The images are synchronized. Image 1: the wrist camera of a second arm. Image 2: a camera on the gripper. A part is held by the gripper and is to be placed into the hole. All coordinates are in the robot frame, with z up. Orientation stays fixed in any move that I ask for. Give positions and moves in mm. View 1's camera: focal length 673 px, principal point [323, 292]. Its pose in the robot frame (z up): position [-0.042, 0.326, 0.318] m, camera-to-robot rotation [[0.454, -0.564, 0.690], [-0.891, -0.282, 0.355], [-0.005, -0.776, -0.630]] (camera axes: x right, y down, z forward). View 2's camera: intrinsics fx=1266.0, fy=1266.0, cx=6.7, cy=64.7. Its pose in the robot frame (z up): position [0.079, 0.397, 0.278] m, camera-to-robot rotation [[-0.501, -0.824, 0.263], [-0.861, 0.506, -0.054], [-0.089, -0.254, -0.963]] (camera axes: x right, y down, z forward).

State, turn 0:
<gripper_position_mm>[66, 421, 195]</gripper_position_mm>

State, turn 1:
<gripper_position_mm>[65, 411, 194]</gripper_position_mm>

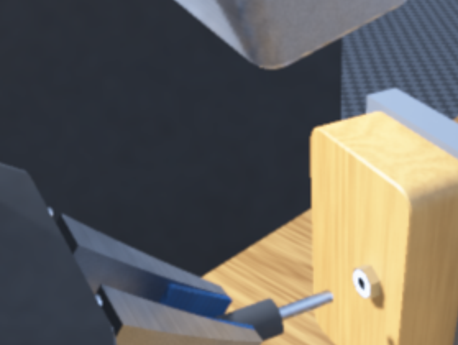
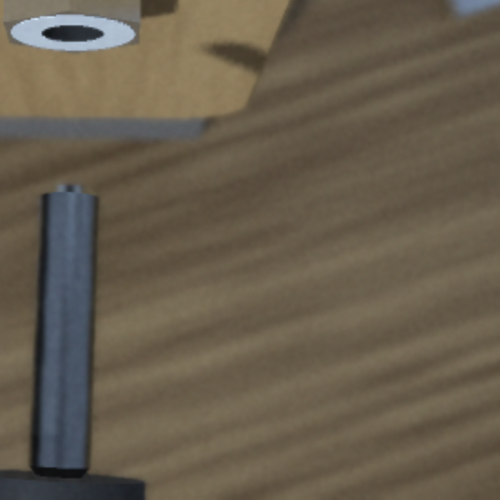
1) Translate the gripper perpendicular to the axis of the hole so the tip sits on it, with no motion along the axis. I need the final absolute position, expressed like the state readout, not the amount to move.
[65, 411, 194]
